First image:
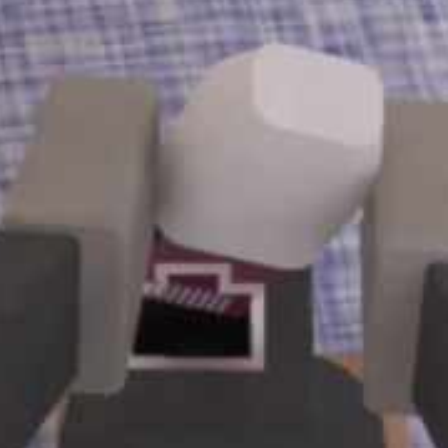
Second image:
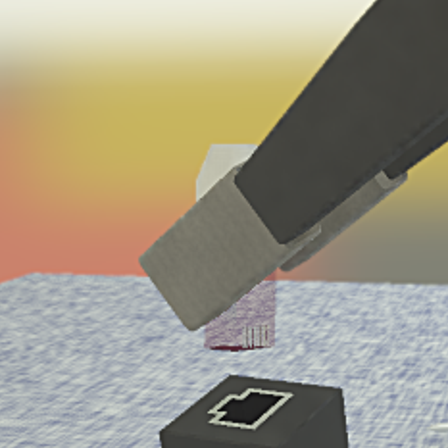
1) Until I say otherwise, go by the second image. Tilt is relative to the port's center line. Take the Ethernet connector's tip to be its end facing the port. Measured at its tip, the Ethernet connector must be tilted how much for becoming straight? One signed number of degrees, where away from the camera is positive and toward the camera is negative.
+16.8°
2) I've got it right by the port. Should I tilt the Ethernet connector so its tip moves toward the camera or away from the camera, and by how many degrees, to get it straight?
Tip away from the camera, 16.8°
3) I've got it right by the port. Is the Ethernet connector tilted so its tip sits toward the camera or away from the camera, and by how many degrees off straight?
Tip toward the camera, 16.8°
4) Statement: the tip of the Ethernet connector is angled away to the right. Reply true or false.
false
